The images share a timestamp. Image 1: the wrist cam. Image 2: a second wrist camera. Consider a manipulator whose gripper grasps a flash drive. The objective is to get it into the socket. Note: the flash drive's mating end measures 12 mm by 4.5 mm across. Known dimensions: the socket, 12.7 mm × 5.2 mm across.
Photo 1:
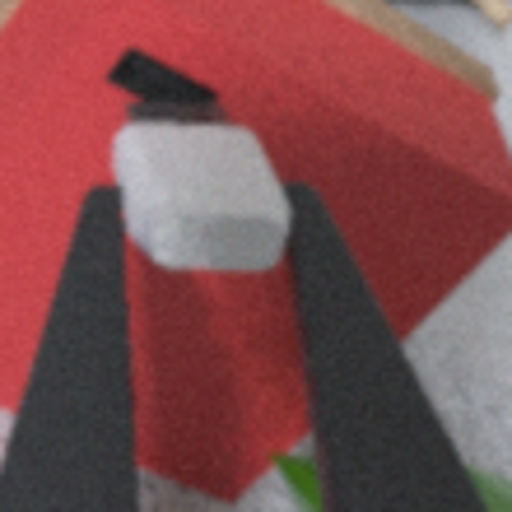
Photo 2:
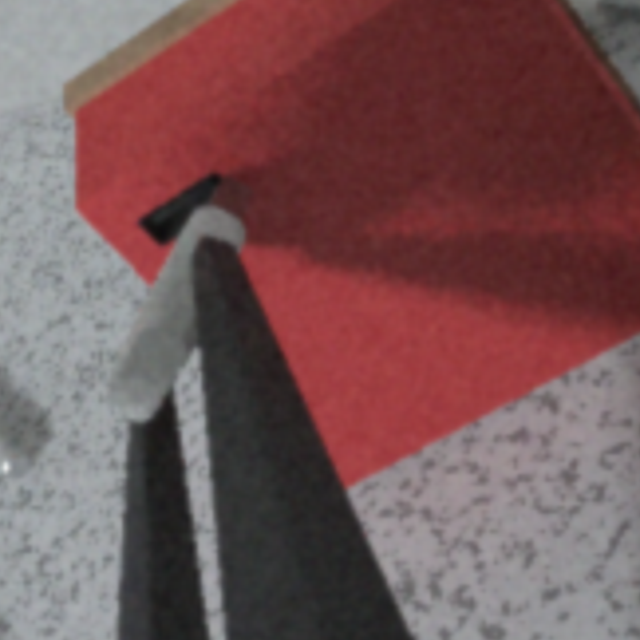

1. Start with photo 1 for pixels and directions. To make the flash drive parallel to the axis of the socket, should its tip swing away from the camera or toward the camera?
Toward

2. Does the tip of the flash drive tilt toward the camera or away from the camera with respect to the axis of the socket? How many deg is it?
Away, 18°
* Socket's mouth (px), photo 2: (187, 209)
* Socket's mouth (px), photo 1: (163, 86)

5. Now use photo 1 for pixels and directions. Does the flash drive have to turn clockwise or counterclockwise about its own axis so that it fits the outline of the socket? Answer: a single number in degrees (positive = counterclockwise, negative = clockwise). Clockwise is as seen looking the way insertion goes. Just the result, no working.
-29

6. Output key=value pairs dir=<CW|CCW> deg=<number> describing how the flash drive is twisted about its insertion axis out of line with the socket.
dir=CCW deg=29
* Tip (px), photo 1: (173, 121)
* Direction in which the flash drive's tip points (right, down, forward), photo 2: [0.31, -0.38, 0.87]
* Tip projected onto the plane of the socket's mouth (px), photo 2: (219, 210)
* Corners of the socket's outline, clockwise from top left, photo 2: (137, 221), (215, 171), (238, 198), (160, 246)
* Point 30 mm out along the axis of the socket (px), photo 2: (203, 360)
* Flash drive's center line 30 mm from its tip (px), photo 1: (206, 211)
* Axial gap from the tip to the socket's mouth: 1 mm

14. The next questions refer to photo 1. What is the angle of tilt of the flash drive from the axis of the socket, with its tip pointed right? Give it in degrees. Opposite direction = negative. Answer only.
-4
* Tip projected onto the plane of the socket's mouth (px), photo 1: (172, 114)

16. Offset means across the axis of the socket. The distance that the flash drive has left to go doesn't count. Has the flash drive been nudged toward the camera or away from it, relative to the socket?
Away from it
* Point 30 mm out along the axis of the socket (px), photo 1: (185, 254)
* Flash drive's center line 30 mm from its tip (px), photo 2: (164, 335)
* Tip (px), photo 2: (220, 216)

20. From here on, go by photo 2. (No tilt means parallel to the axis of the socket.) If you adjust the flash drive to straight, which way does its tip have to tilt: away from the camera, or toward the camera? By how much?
Toward the camera, 10 degrees

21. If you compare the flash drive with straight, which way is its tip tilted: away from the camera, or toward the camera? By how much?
Away from the camera, 10 degrees

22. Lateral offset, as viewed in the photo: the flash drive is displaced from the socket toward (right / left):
Right
